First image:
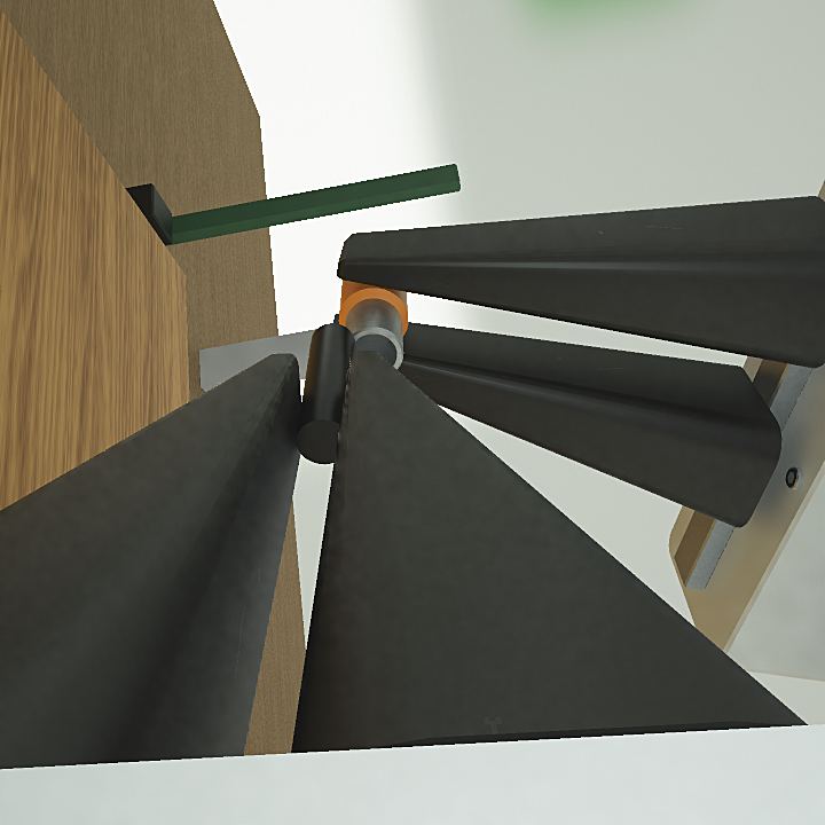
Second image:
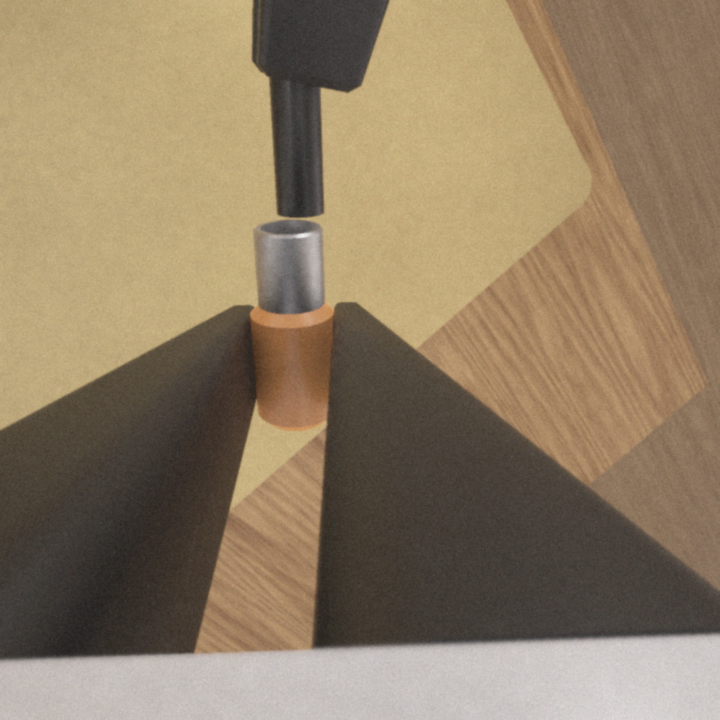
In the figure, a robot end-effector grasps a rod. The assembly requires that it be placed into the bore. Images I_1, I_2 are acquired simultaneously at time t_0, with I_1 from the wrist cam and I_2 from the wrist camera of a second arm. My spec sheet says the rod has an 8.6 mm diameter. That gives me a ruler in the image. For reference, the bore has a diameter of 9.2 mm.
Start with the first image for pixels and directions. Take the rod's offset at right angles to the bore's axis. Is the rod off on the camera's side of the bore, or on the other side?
the camera's side

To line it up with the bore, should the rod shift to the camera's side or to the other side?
the other side

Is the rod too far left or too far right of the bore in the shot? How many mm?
Left, 8 mm

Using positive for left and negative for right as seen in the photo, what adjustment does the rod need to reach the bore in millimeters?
-8 mm

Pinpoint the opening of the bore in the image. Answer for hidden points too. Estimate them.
(373, 354)

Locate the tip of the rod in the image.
(333, 343)

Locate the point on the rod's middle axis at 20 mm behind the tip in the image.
(327, 397)

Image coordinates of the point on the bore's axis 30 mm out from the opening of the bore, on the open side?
(373, 441)

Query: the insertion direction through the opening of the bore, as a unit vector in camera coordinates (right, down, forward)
[-0.04, -0.53, 0.85]

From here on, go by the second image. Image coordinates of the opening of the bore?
(287, 227)

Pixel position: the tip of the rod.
(300, 212)

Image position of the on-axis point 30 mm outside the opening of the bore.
(277, 32)

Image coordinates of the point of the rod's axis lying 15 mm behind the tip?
(296, 125)

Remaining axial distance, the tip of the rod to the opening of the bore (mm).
1 mm

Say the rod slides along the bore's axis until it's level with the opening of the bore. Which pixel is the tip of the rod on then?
(300, 215)

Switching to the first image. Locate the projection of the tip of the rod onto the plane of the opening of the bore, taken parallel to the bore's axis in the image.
(333, 341)

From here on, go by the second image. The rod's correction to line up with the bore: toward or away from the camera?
Toward

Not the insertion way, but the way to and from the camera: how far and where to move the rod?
8 mm closer to the camera
